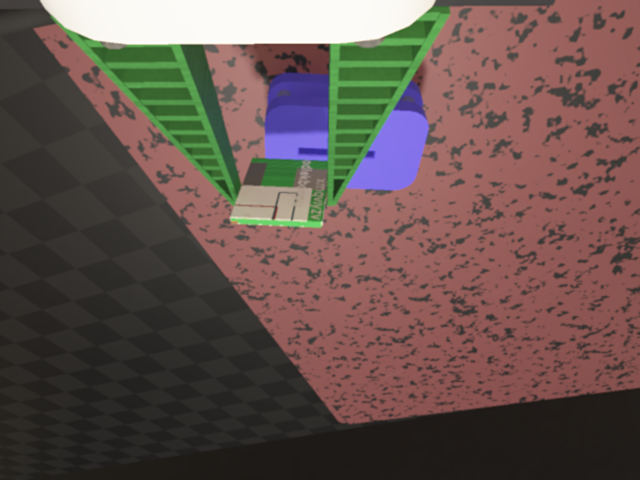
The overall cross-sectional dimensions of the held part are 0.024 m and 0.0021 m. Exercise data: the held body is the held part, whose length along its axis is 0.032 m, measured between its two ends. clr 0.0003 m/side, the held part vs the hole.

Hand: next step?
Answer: Swing the held part's back end 5 degrees right and 11 degrees away from the camera, pivoting on its leading end. Roll it 4 degrees clockwise, as seen from its back end. Move the held part 14 mm right and 4 mm away from the camera. Then push it straight in.
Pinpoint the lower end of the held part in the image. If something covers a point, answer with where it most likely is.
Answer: (291, 161)
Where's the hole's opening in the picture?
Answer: (336, 153)
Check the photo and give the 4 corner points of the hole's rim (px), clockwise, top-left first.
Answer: (299, 148), (374, 151), (373, 158), (298, 154)
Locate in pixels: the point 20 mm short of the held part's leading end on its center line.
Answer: (282, 197)
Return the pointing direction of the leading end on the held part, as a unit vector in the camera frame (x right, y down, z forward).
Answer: [0.08, -0.61, 0.79]
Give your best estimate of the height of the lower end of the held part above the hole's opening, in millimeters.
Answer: 9
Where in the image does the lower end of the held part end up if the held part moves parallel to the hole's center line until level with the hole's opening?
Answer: (292, 143)
